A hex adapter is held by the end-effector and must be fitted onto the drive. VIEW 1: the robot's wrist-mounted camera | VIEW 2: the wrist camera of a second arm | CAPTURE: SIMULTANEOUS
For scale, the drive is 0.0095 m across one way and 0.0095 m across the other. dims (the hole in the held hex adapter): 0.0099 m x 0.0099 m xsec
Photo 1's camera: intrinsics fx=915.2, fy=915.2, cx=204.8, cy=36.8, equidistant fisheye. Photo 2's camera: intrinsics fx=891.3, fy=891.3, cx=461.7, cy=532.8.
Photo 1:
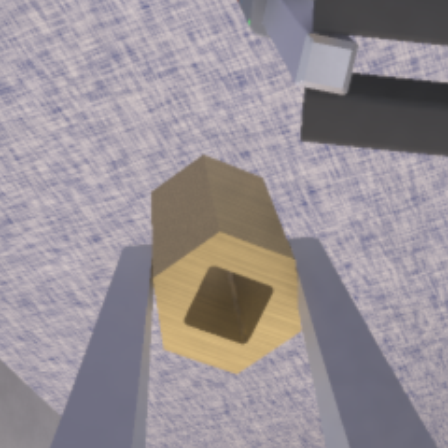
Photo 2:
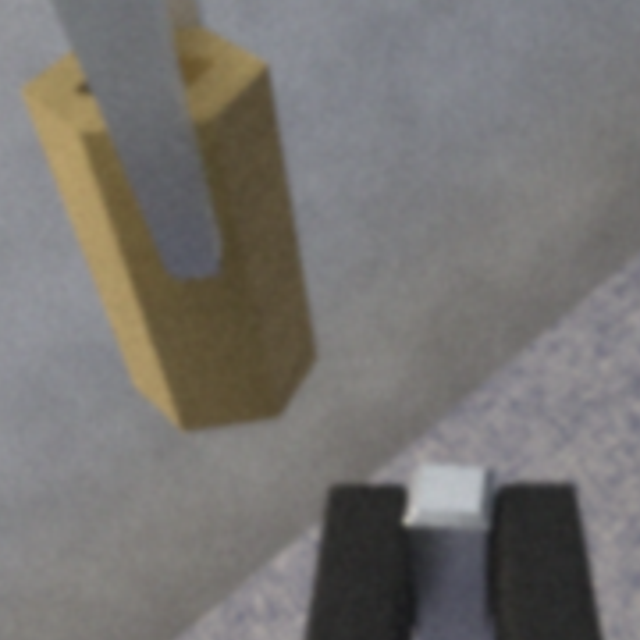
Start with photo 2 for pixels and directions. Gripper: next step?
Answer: Swing the hex adapter's tail end 2 deg away from the viewer, pivoting on its leading end. Twist it 12 deg anticlockwise, as seen from its tail end. Shift the hex adapter 23.9 mm to the right and 22.8 mm toward the viewer. Then push it straight on.
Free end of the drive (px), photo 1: [328, 65]
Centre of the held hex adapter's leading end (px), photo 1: [210, 214]
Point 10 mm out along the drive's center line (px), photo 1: [337, 78]
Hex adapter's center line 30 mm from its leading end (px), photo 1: [224, 287]
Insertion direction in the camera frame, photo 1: [-0.03, -0.17, 0.98]
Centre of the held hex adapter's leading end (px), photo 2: [227, 373]
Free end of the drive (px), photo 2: [451, 488]
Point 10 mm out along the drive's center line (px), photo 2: [449, 422]
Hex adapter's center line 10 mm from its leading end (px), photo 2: [209, 307]
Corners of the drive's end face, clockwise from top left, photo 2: [421, 461], [489, 465], [483, 515], [412, 511]
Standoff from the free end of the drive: 2.8 mm
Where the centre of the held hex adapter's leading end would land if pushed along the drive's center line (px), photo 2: [232, 390]
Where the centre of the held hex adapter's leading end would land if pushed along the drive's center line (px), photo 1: [210, 208]
